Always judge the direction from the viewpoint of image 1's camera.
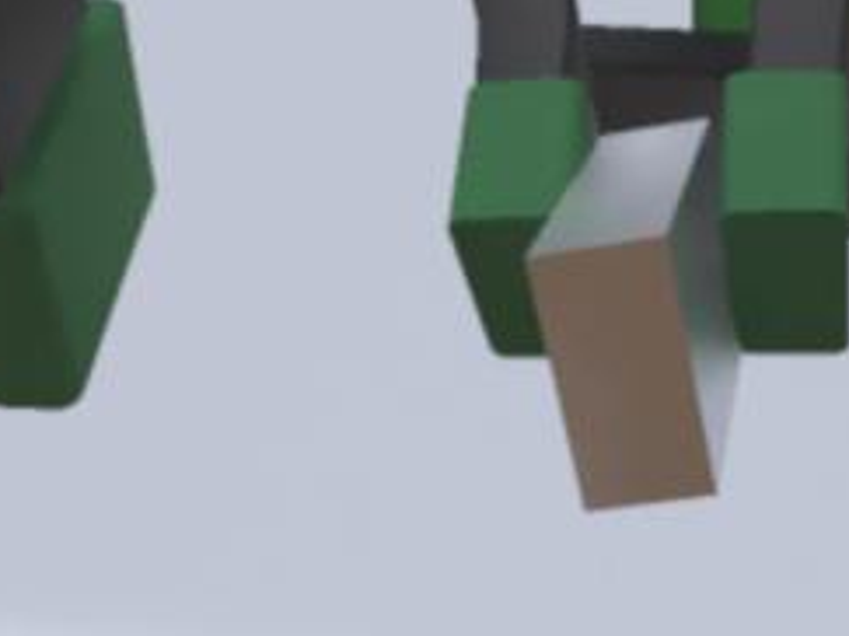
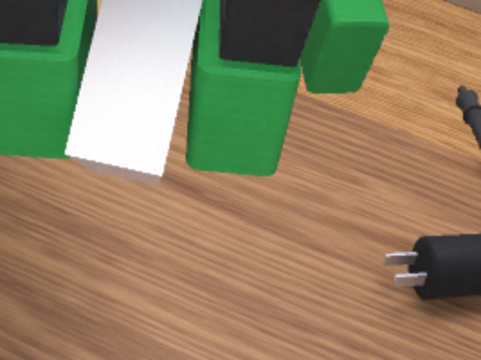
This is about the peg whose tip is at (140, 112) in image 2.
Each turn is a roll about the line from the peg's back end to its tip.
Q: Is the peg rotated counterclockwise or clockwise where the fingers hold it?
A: counterclockwise

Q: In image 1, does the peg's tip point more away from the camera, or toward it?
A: toward
